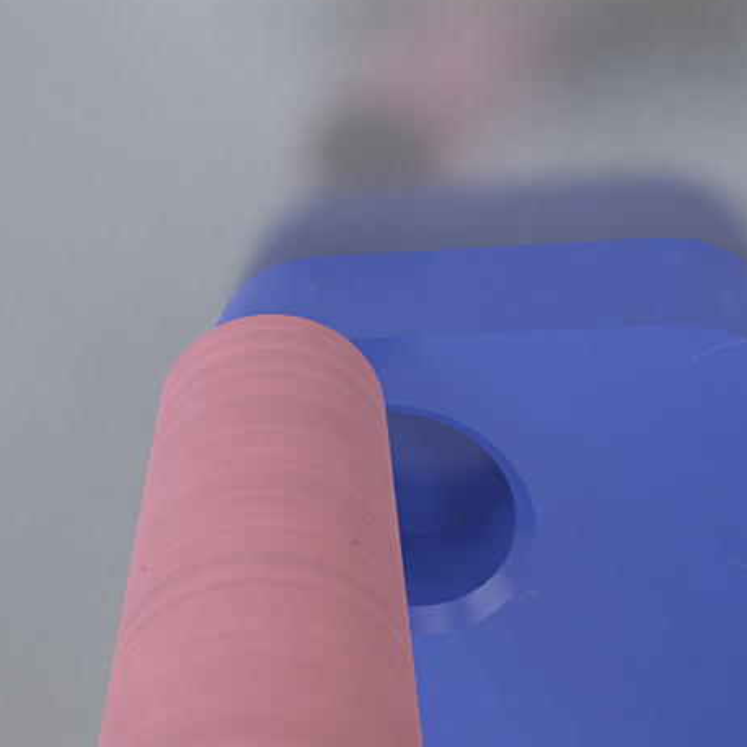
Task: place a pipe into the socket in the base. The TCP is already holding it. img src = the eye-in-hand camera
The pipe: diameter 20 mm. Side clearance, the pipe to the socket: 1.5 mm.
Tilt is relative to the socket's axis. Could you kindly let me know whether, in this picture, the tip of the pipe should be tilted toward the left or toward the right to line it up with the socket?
The tip should be tilted toward the right.
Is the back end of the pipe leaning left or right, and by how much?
Right, 11°
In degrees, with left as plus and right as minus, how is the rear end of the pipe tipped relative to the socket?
-11°
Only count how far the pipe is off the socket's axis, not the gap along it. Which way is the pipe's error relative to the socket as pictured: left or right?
Left
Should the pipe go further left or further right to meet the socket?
right
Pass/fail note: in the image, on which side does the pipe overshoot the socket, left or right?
Left
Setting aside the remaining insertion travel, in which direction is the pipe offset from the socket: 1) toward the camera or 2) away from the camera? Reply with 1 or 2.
1
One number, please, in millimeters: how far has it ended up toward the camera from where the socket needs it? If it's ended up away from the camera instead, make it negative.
+16 mm
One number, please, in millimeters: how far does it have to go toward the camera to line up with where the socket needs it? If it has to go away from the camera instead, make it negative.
-16 mm
